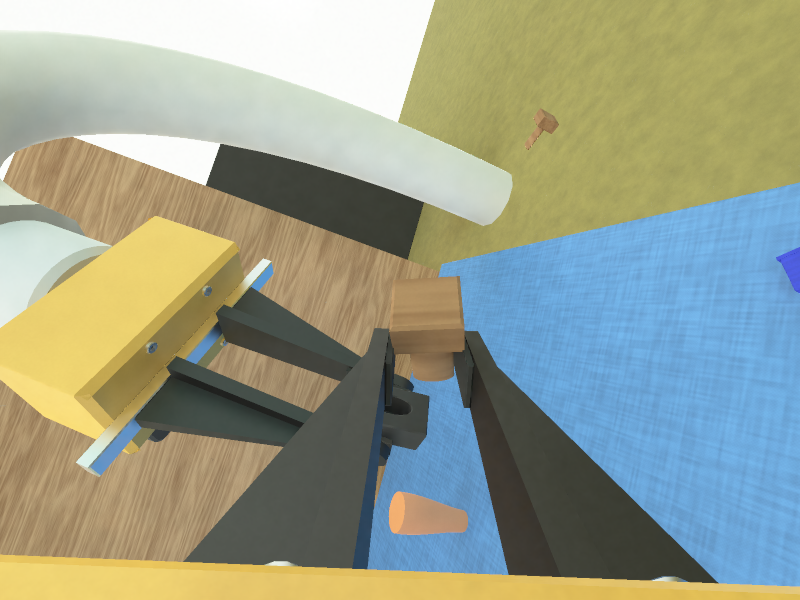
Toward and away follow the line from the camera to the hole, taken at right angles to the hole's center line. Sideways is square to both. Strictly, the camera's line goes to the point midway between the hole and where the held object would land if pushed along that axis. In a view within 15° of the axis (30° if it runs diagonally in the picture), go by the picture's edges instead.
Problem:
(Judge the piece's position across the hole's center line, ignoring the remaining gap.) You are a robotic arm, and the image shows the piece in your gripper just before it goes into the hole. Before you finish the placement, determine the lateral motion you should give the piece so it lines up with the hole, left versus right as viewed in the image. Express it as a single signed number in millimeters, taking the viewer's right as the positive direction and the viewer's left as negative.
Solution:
-8.3 mm
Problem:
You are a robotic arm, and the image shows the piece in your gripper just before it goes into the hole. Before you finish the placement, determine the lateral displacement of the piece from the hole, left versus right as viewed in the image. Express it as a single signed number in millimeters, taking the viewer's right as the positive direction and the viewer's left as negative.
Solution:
+8.3 mm
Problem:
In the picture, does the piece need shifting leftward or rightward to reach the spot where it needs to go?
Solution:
It needs shifting leftward.
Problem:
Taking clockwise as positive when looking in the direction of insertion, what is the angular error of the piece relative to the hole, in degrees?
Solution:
-5°
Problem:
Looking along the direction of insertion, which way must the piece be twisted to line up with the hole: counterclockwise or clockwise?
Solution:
clockwise
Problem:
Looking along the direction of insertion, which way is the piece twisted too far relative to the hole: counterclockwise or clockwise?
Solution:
counterclockwise
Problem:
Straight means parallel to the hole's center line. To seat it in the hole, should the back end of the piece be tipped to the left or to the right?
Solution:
right
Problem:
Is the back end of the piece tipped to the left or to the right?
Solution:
left
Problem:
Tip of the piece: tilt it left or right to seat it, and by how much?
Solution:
Left by 20°
